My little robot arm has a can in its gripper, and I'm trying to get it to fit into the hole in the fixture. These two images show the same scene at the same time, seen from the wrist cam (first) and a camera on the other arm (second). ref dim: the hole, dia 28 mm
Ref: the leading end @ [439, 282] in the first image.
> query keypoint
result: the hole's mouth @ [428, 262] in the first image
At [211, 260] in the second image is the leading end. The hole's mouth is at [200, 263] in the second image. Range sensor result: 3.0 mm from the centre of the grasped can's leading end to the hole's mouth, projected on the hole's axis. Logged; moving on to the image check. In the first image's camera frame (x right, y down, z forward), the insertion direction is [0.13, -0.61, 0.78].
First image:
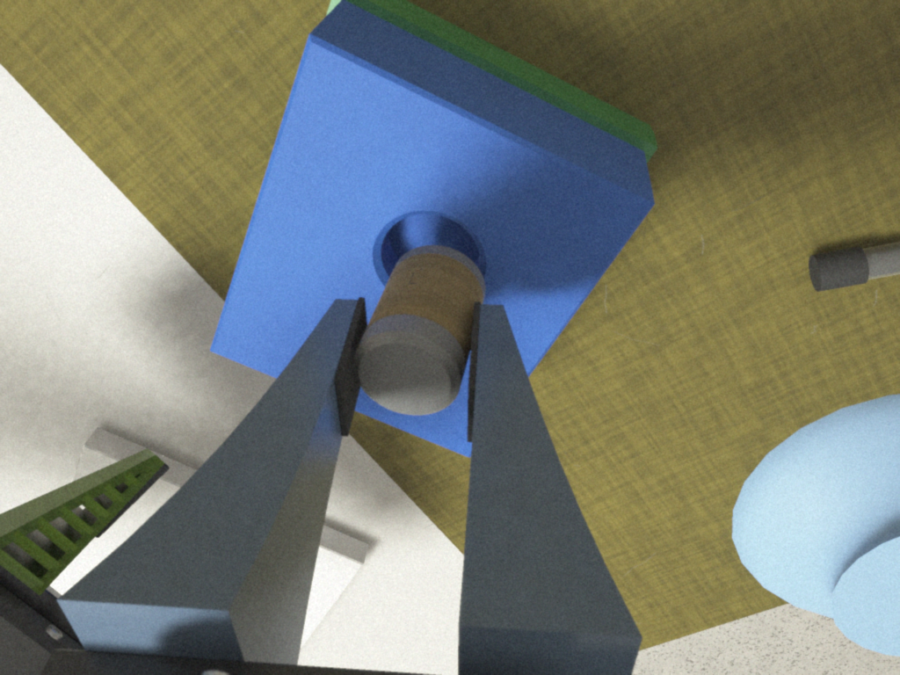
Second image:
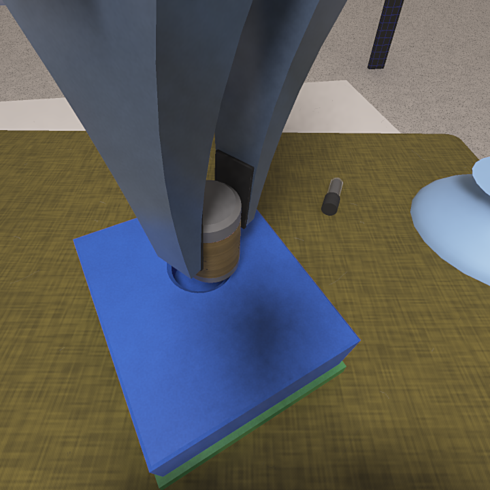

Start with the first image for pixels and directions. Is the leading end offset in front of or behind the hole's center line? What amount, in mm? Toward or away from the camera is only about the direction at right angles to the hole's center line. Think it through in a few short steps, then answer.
The first image: leading end at [439, 282], hole at [428, 262]
The second image: leading end at [211, 260], hole at [200, 263]
Let g be the gap along the axis, d the offset away from the first image's camera, and s the offset to the right in the first image
s ≈ 4.3 mm
In the first image it looks 4.5 mm out along the axis: 0.55 g + 0.84 d - 0.02 s = 4.5
In the second image it looks 1.3 mm out along the axis: 0.57 g - 0.69 d + 0.45 s = 1.3
Solving: g = 3.1 mm, d = 3.5 mm
=> behind, 3.5 mm

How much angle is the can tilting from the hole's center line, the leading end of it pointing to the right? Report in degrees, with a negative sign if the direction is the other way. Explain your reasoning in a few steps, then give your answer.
Leading end at [439, 282]
30 mm back along its center line: [415, 349]
If it were straight, that would be at [423, 349]
The difference has a component of 7.6 px to the left
At about 4.07 px/mm, that's 7.6 / 4.07 = 1.9 mm
Its tail end leans asin(1.9 / 30) = 4° that way, so its leading end points to the right
=> +4

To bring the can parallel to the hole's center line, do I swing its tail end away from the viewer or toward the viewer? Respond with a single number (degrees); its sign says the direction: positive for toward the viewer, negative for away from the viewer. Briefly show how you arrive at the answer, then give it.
Leading end at [439, 282]
30 mm back along its center line: [415, 349]
If it were straight, that would be at [423, 349]
The difference has a component of 2.2 px away from the viewer
At about 3.11 px/mm, that's 2.2 / 3.11 = 0.7 mm
Its tail end leans asin(0.7 / 30) = 1° that way, so its leading end points toward the viewer
=> +1

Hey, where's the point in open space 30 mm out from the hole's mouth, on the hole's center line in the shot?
[411, 327]

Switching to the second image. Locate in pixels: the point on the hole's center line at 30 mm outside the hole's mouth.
[197, 222]

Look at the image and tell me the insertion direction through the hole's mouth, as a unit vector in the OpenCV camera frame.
[-0.06, 0.61, 0.79]

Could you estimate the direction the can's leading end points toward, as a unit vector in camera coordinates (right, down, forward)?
[-0.03, 0.56, 0.83]

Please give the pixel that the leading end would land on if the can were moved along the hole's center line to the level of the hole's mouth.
[212, 263]

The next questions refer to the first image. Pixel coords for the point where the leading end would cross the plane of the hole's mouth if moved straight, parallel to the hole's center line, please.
[441, 276]
